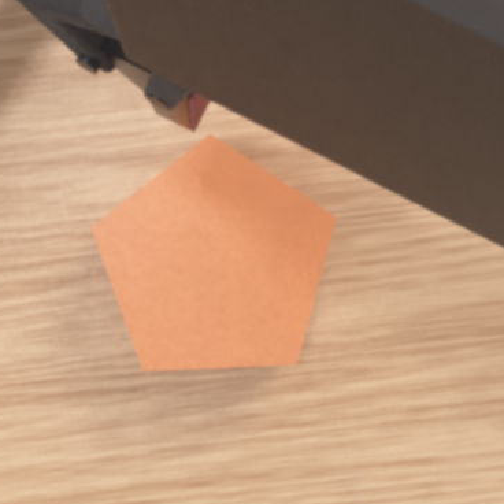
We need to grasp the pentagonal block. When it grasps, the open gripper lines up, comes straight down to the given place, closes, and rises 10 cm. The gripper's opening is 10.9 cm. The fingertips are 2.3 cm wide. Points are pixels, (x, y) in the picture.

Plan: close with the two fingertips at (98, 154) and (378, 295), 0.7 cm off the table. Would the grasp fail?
No.
